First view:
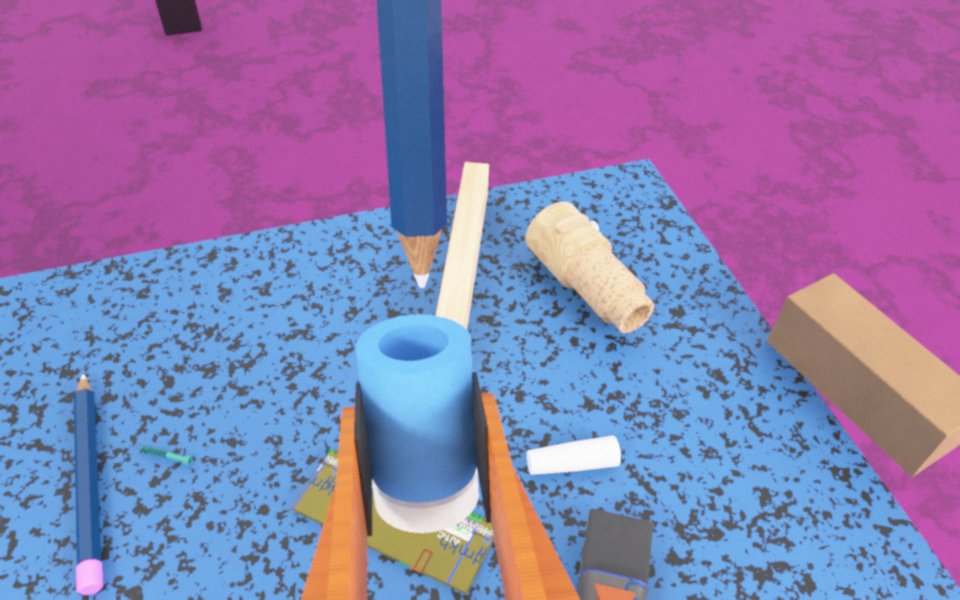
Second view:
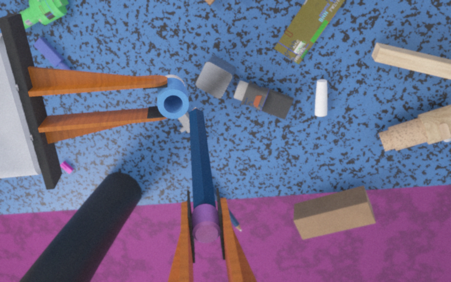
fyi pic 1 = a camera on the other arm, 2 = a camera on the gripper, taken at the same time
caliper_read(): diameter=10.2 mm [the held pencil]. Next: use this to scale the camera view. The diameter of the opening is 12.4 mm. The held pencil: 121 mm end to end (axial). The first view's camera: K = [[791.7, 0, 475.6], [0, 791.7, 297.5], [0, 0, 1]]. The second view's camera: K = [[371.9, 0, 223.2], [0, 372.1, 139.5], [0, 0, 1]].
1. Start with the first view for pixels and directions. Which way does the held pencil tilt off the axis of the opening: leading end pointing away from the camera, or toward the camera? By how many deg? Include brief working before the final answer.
If it were straight, the held pencil would be seen about 64° from end-on
It's seen about 60° from end-on
Its back end leans 64 - 60 = 4° toward the camera, so its leading end points away from the camera
Final answer: 4 deg away

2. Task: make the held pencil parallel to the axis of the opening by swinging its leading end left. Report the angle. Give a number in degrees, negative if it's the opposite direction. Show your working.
Leading end at (422, 286)
50 mm back along its center line: (409, 11)
If it were straight, that would be at (400, 8)
The difference has a component of 8.5 px right
At about 6.29 px/mm, that's 8.5 / 6.29 = 1.4 mm
Its back end leans asin(1.4 / 50) = 2° that way, so its leading end points left
Final answer: -2

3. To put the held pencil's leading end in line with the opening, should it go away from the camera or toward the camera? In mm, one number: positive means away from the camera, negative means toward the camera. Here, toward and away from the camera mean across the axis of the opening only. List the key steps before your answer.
The first view: leading end at (422, 286), opening at (413, 342)
The second view: leading end at (195, 108), opening at (173, 104)
Let g be the gap along the axis, d the offset away from the first view's camera, and s the offset to the right in the first view
s ≈ 2.4 mm
In the first view it looks 10.4 mm out along the axis: 0.86 g + 0.51 d - 0.01 s = 10.4
In the second view it looks 14.0 mm across the axis (right is positive): 1.0 d - 0.03 s = 14.0
Solving: g = 3.8 mm, d = 14.1 mm
Final answer: -14.1

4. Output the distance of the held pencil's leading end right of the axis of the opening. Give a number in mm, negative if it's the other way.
2.4
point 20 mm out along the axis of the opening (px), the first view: (404, 237)
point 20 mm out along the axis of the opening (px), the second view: (174, 115)
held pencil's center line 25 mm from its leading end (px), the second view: (197, 124)
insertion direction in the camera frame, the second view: [-0.16, -0.42, 0.89]
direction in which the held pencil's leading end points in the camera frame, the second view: [-0.10, -0.45, 0.89]
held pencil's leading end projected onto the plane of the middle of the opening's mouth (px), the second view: (195, 106)
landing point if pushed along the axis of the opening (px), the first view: (423, 304)
